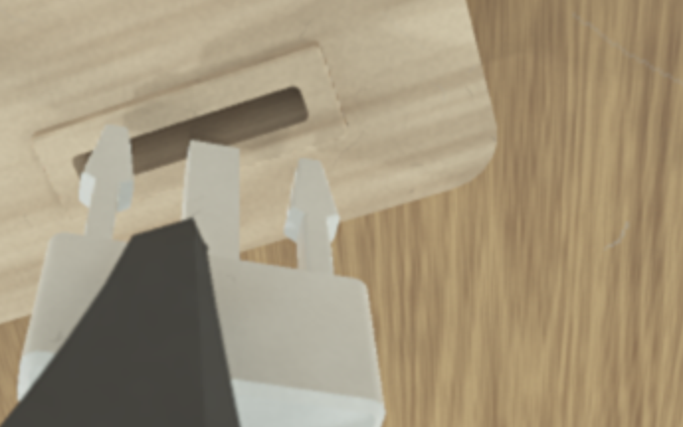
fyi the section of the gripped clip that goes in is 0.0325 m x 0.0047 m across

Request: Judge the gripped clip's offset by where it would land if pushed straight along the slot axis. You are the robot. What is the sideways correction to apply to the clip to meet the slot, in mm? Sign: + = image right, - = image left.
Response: -3.2 mm
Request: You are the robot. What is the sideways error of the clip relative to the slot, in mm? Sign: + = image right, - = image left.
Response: +3.2 mm
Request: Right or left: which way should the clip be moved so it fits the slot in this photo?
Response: left
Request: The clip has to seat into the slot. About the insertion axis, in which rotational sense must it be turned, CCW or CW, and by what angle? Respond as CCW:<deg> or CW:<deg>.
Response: CCW:31
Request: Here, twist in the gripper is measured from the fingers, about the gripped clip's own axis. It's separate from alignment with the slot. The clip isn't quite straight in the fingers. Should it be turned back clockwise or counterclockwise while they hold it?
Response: It should be turned back counterclockwise, 31 degrees.
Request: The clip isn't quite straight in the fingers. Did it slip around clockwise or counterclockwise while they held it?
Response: It slipped around clockwise, 31 degrees.
